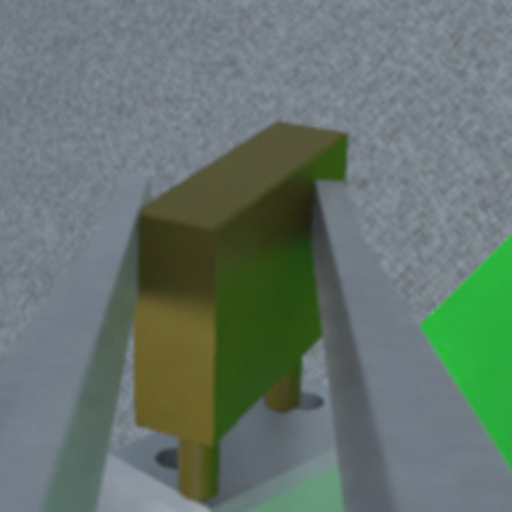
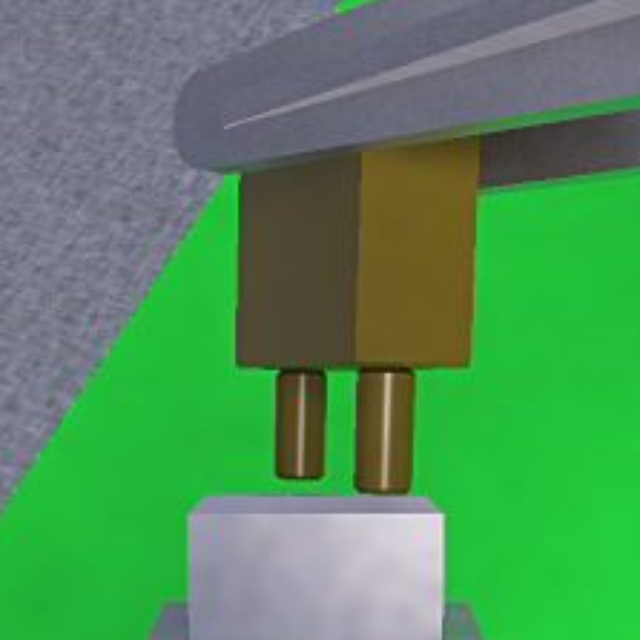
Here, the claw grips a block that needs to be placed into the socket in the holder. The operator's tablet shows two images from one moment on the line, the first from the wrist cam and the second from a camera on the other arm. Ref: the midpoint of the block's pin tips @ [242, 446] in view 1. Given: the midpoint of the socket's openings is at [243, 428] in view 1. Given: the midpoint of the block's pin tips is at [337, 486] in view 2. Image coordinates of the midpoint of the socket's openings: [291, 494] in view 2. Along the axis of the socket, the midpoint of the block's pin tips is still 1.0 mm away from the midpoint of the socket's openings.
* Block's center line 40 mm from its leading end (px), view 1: [248, 201]
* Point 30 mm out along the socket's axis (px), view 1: [248, 250]
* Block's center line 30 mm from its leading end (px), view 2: [346, 210]
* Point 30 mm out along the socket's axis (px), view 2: [291, 227]
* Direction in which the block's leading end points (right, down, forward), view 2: [-0.03, 0.99, 0.13]
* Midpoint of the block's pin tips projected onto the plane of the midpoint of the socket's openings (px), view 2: [337, 495]
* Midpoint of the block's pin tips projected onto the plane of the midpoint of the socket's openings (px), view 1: [242, 451]
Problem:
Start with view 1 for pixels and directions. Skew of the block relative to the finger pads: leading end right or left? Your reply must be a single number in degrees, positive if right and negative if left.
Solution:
1
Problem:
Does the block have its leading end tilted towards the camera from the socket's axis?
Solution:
No
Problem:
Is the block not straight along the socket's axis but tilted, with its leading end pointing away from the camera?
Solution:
Yes
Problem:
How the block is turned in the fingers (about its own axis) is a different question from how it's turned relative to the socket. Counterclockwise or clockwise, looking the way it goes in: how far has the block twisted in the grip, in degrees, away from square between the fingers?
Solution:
clockwise, 26 degrees
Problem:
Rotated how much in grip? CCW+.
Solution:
-26°
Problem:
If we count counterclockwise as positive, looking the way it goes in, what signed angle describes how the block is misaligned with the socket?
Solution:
18°
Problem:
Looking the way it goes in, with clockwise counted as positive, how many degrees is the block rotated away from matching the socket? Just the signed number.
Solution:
-18
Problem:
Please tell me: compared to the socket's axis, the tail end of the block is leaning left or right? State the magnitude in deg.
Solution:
0 degrees
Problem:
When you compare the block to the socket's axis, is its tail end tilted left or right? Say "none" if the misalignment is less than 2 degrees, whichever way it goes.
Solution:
none
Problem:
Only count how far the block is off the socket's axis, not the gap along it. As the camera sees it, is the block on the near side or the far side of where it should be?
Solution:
the near side
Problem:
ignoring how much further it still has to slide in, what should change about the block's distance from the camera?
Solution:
make it farther
